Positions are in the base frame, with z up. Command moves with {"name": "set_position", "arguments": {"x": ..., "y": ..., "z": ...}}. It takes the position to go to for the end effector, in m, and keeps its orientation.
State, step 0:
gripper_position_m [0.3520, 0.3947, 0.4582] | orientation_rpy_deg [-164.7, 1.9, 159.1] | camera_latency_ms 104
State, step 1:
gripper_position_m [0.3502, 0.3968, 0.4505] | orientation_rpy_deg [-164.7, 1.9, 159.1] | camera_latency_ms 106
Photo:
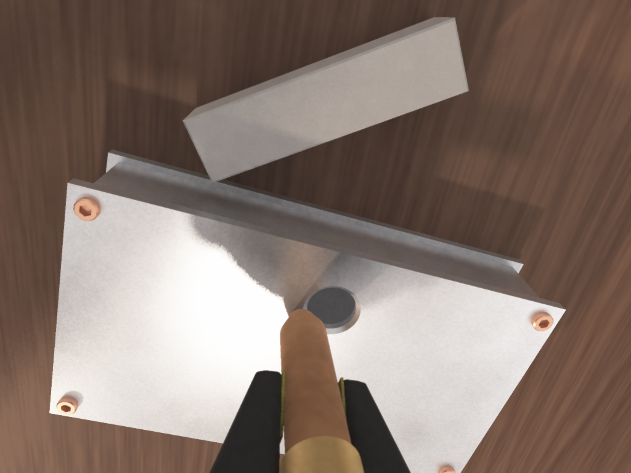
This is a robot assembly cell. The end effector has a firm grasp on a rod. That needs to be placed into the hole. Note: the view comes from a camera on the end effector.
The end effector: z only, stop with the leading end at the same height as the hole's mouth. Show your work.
Now at [0.3502, 0.3968, 0.4505]
Move by [0.0000, 0.0000, -0.0005]
x: 0.3502 + 0.0000 = 0.3502
y: 0.3968 + 0.0000 = 0.3968
z: 0.4505 - 0.0005 = 0.4500
Answer: {"name": "set_position", "arguments": {"x": 0.3502, "y": 0.3968, "z": 0.4500}}
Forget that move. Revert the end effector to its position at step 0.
{"name": "set_position", "arguments": {"x": 0.3520, "y": 0.3947, "z": 0.4582}}
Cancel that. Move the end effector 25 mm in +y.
{"name": "set_position", "arguments": {"x": 0.3502, "y": 0.4218, "z": 0.4505}}
